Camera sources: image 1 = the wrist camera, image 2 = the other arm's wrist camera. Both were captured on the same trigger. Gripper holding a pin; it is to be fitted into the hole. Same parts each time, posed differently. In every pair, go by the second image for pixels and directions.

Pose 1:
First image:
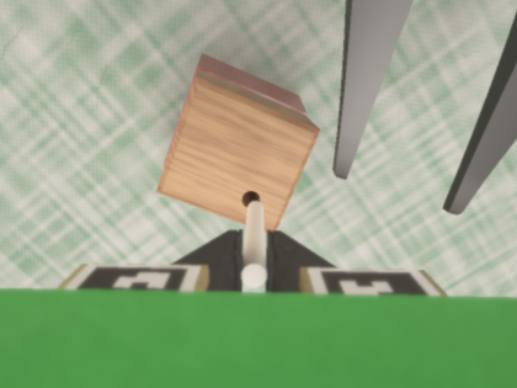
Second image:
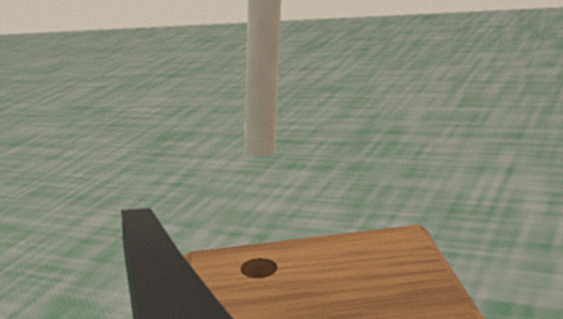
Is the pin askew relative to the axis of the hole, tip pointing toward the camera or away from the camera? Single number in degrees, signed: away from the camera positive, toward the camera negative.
3.4

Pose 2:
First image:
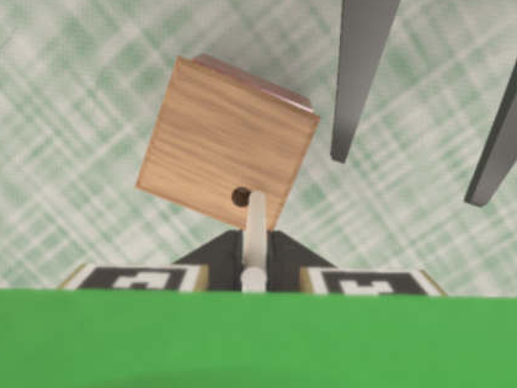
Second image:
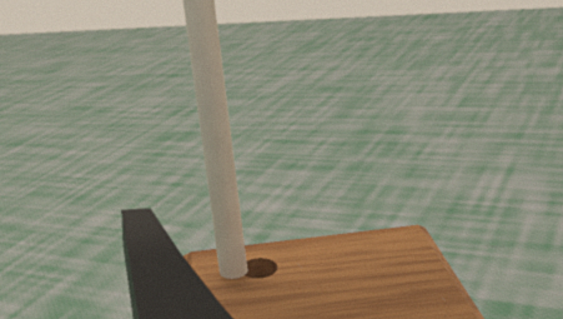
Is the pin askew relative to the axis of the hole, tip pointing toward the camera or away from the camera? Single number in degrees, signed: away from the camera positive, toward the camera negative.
-2.6

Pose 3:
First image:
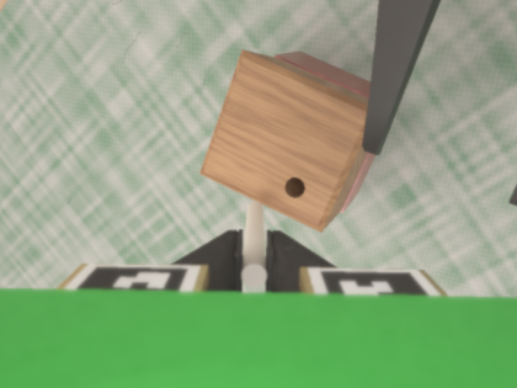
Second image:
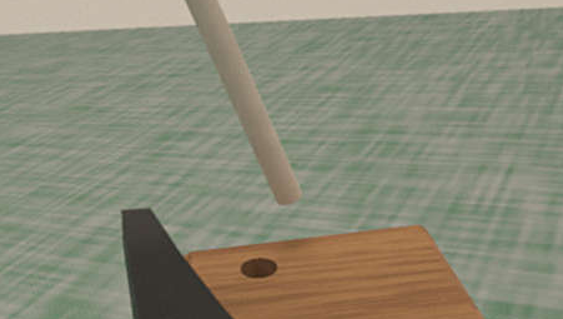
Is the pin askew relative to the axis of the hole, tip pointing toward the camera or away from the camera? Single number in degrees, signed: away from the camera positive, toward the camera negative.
8.5

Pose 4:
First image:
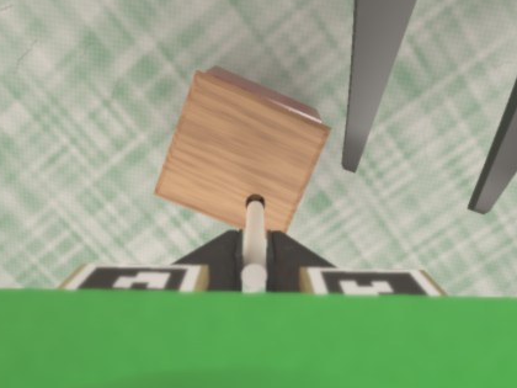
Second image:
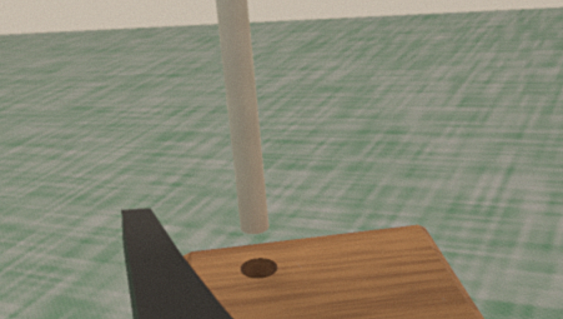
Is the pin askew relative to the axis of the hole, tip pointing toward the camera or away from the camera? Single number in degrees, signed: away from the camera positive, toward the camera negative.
0.0

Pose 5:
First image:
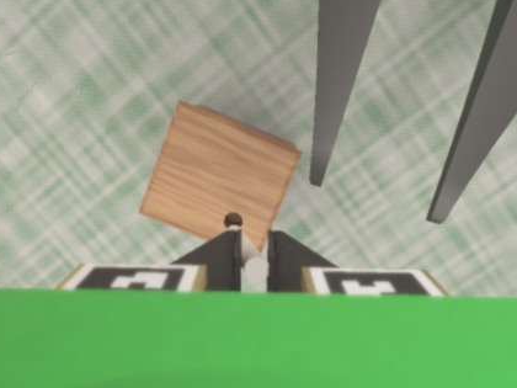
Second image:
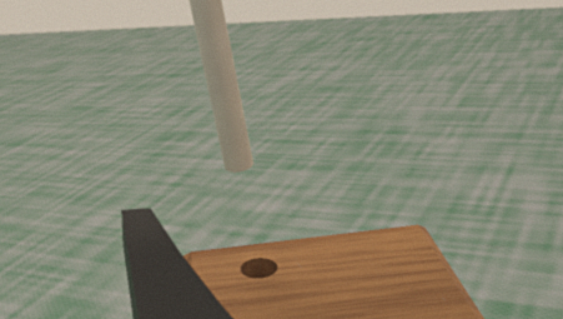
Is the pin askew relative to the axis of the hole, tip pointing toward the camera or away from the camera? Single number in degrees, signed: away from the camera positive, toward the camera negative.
4.2

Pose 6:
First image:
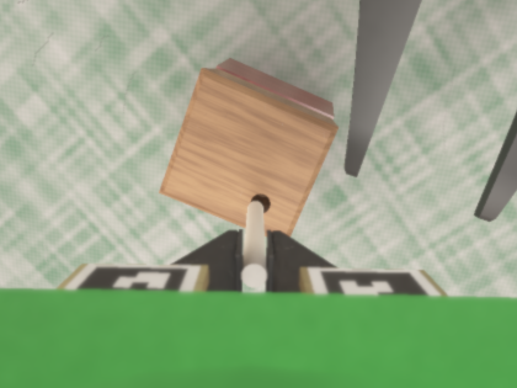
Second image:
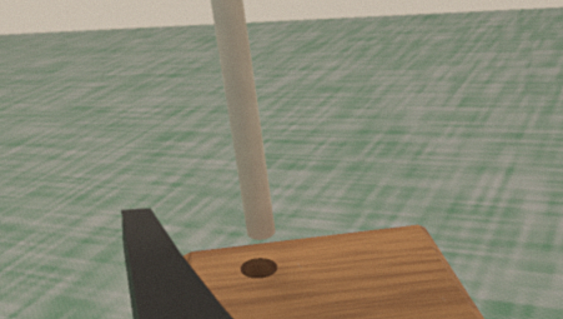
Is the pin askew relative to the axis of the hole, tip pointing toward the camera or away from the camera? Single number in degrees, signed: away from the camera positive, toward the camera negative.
3.5
